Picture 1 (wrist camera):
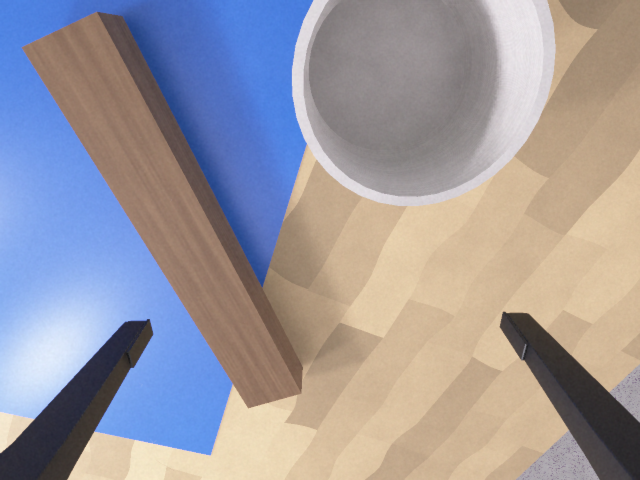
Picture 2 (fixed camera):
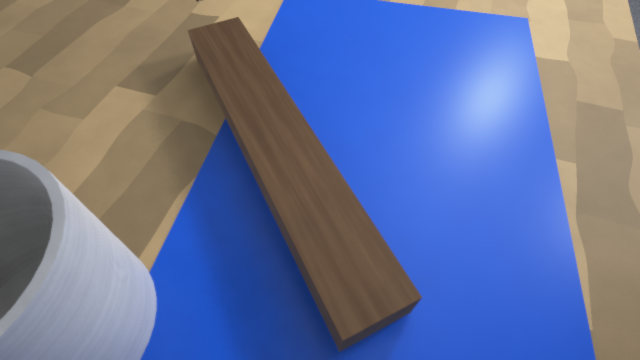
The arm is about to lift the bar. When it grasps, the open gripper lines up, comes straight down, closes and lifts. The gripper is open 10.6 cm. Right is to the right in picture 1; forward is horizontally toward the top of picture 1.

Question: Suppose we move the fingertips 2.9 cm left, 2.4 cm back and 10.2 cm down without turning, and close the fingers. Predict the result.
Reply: A finger hits the bar on the way in.

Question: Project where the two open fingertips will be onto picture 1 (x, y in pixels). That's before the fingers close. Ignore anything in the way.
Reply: (177, 247) and (366, 243)
